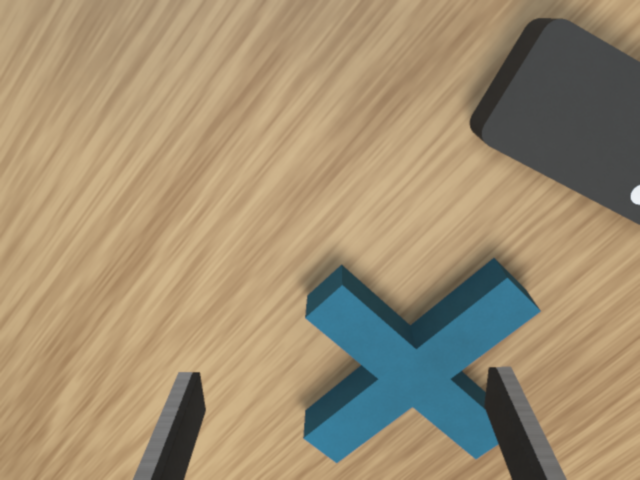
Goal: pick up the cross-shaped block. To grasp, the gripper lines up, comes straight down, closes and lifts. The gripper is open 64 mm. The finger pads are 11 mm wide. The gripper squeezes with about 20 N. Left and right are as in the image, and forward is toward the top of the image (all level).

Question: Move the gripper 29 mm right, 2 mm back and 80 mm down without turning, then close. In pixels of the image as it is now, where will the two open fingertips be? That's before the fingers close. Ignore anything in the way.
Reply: [330, 252] and [505, 248]

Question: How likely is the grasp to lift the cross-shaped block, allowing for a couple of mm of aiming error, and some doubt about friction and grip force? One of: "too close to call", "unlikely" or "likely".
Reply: unlikely

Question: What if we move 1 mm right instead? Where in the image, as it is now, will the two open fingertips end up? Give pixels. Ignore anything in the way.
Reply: [207, 390] and [489, 386]

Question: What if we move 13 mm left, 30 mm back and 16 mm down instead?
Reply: [179, 439] and [408, 436]

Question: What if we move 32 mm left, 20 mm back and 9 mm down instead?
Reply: [96, 427] and [341, 423]

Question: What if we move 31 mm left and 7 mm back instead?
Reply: [73, 410] and [345, 407]

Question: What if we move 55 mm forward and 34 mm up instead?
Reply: [103, 222] and [617, 208]

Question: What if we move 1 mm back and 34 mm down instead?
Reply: [230, 315] and [453, 310]
